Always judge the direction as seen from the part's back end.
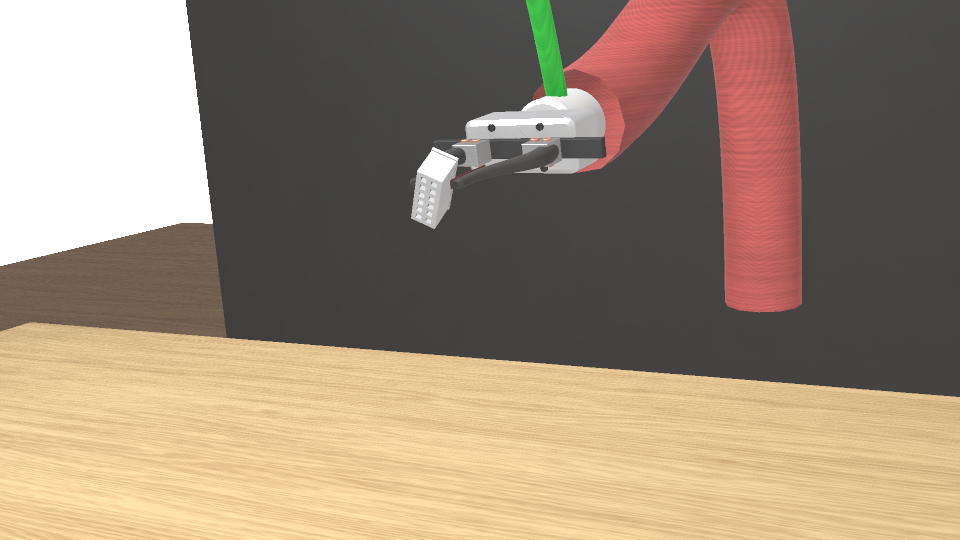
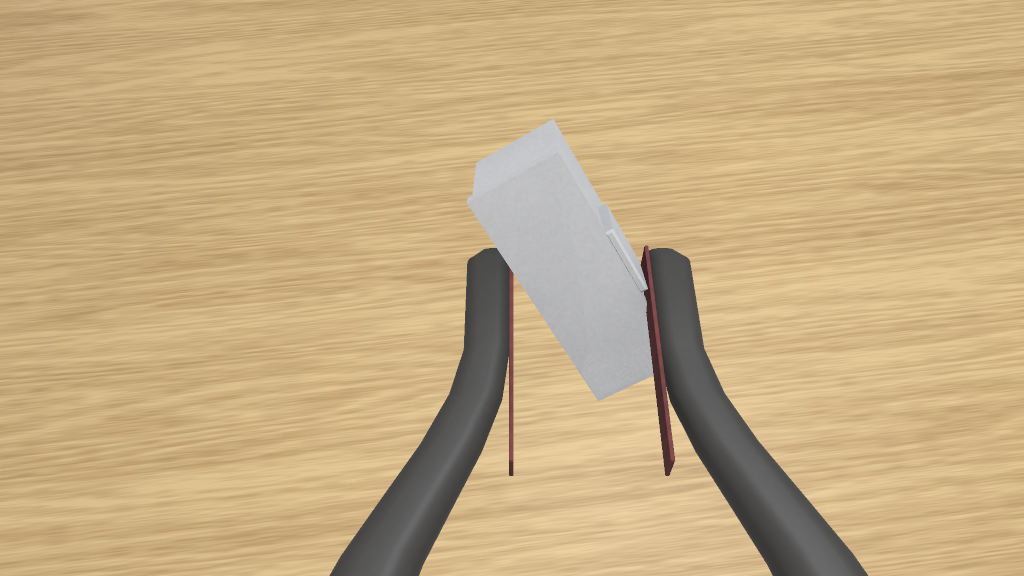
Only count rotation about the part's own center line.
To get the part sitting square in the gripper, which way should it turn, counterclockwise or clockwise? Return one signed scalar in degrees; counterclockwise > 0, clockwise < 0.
-31
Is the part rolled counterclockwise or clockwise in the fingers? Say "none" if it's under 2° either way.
Counterclockwise
